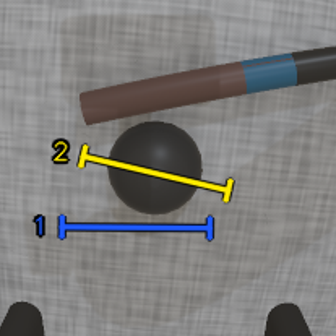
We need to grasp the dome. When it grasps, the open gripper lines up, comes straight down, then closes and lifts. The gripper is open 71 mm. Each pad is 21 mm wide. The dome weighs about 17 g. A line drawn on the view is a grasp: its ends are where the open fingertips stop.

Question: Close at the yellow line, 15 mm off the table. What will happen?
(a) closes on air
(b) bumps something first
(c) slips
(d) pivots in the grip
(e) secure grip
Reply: c
